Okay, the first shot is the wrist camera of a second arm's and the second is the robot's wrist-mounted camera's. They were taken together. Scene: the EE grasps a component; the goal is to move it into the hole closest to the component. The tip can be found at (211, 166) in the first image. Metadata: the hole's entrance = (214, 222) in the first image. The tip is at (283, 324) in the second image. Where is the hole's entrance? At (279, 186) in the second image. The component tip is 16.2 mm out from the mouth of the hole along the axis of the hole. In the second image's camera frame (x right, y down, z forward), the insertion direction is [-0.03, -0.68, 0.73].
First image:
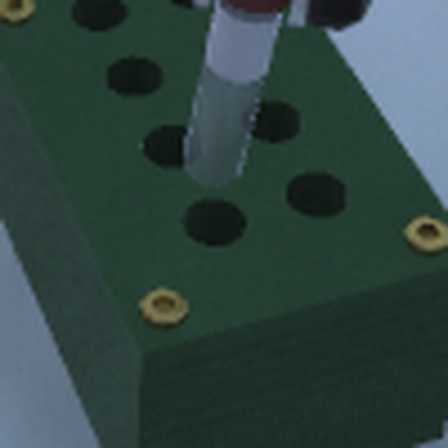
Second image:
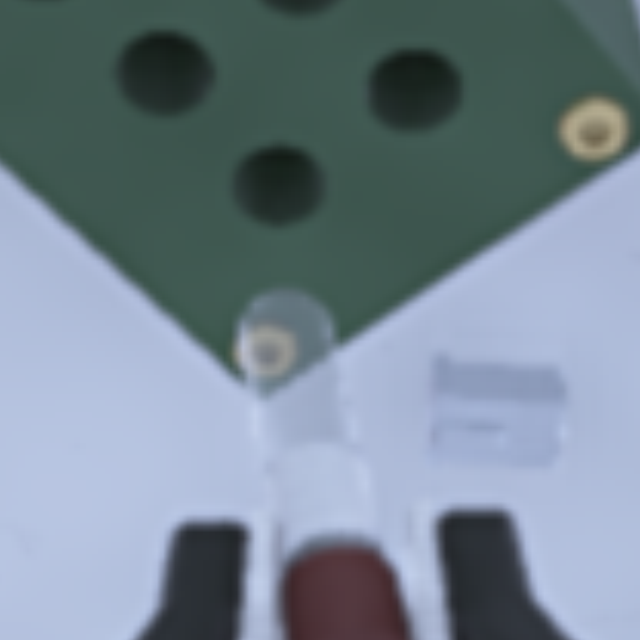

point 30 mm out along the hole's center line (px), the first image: (223, 72)
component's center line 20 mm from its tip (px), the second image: (313, 467)
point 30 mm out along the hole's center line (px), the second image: (279, 378)
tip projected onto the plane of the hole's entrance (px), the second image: (282, 225)
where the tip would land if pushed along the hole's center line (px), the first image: (206, 244)

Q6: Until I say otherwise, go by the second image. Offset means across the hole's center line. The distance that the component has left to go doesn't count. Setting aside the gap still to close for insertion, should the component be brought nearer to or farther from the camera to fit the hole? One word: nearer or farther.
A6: nearer

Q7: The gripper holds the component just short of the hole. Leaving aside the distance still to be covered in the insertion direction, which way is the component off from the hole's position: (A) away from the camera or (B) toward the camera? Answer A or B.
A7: A

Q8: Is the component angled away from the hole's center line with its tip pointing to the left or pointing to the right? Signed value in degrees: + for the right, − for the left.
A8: -7

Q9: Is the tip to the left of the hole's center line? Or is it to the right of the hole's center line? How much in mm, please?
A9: 0.4 mm right
